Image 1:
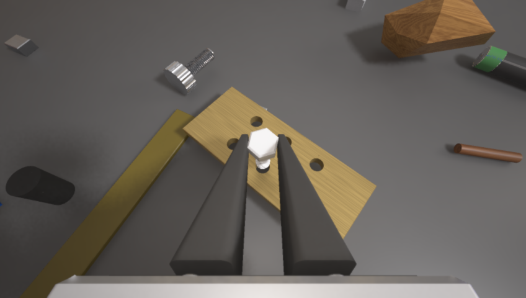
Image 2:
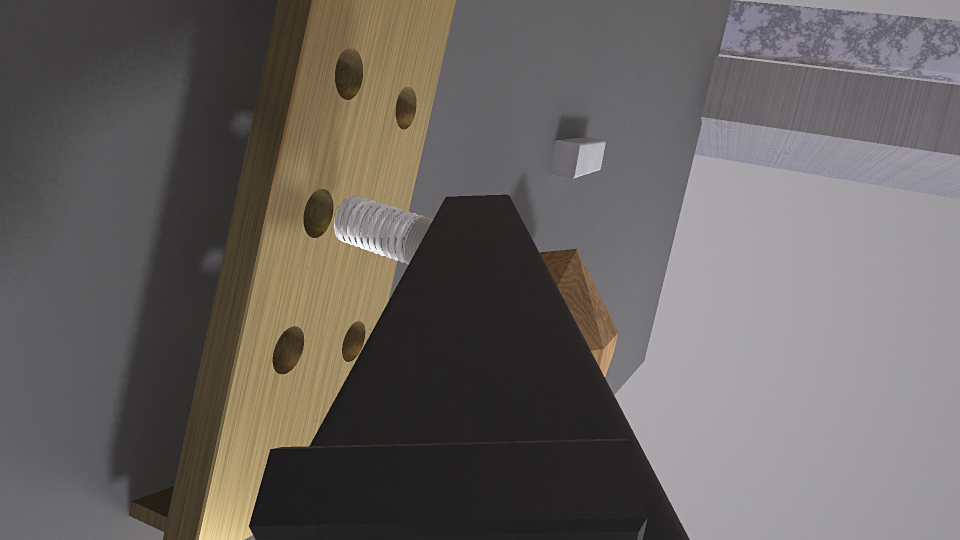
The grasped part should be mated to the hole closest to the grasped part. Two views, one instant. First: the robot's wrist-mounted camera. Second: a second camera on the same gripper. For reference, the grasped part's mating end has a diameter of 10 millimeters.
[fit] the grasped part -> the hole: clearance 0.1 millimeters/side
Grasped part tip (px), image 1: (262, 162)
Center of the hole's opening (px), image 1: (262, 166)
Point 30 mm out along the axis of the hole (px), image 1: (262, 148)
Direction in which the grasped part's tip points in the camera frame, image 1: [0.00, 0.35, 0.94]
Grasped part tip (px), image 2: (348, 218)
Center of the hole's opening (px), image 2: (318, 213)
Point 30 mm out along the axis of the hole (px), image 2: (451, 245)
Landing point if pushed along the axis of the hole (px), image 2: (321, 211)
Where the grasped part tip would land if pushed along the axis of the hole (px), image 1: (262, 165)
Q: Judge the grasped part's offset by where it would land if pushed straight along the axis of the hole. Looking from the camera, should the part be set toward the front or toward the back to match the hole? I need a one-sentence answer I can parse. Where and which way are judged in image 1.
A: It should be set toward the front.
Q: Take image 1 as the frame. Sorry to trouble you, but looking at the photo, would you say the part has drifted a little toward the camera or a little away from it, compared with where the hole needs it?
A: away
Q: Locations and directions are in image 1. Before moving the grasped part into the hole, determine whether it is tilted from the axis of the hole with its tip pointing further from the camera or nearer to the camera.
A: Further
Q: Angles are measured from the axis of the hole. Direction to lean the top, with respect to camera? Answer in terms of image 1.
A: Away from the camera.
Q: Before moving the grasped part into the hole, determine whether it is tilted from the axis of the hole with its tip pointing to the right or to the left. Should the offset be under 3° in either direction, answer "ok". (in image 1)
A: ok
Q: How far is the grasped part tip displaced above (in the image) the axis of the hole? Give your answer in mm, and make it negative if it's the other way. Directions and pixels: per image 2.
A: 0
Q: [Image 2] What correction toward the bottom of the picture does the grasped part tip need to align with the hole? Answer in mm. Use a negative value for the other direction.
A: 0
